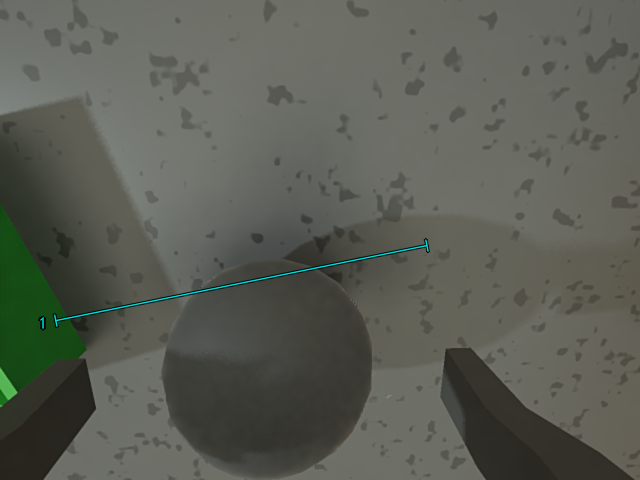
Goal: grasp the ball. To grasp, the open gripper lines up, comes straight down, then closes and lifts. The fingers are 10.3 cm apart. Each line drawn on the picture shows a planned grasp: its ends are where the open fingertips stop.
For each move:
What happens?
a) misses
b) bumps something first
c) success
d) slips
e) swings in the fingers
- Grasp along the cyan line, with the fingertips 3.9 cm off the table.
d
